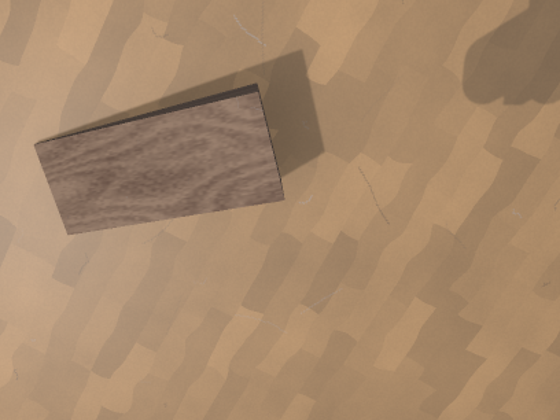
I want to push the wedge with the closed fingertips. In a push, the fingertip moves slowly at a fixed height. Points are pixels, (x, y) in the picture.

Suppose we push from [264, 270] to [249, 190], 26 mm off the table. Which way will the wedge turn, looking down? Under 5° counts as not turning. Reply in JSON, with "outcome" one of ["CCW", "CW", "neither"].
{"outcome": "CCW"}
